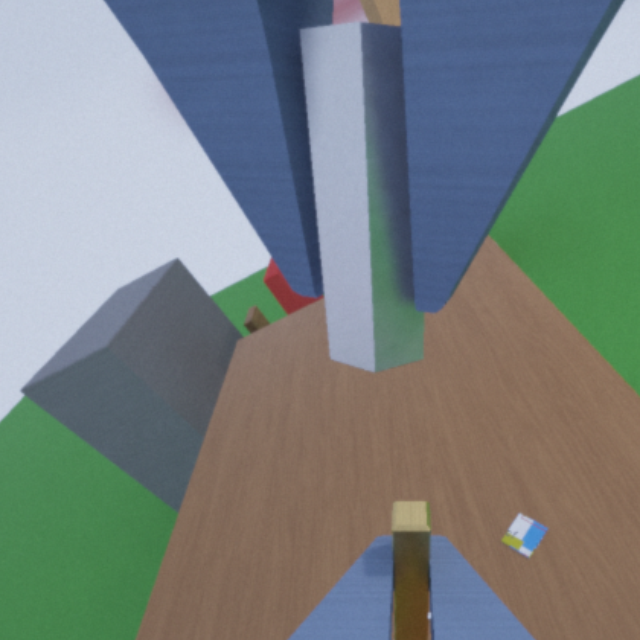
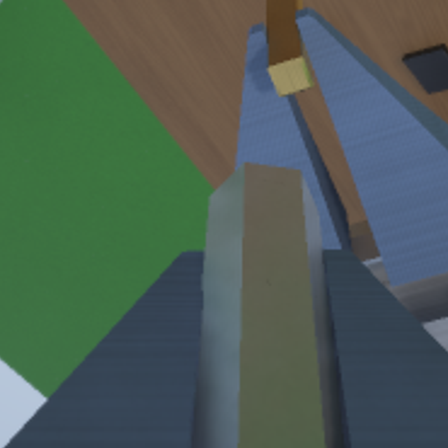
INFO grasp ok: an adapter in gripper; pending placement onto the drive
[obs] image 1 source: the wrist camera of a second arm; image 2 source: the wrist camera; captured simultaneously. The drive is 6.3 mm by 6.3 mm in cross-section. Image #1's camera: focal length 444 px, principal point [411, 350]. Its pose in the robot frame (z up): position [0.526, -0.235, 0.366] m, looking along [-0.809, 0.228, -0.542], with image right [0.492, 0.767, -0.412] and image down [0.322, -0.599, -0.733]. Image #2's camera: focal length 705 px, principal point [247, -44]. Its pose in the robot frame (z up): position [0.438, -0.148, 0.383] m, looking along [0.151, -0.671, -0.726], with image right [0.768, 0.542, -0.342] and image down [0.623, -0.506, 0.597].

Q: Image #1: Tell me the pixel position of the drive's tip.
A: [411, 512]
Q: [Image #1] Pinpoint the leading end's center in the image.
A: [378, 348]
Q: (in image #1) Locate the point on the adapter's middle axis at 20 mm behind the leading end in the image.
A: [373, 199]
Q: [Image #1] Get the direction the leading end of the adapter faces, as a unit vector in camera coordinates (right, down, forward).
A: [0.00, 0.89, 0.45]
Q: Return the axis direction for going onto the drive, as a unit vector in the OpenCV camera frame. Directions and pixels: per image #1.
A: [0.00, 0.89, 0.45]
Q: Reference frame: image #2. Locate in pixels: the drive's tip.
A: [291, 79]
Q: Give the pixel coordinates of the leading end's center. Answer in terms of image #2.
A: [264, 202]
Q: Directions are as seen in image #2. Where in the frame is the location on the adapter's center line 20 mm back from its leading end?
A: [266, 337]
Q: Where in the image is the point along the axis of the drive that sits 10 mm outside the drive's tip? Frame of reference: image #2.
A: [293, 113]
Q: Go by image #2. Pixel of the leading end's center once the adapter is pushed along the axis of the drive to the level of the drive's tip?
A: [262, 80]
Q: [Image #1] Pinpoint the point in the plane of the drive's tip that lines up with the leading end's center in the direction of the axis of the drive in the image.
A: [384, 506]
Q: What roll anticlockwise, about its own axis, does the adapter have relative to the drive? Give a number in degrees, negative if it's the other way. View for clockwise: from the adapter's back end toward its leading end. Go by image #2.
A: 0
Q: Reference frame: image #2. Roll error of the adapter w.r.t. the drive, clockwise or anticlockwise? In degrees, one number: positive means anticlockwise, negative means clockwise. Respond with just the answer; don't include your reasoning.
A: 0
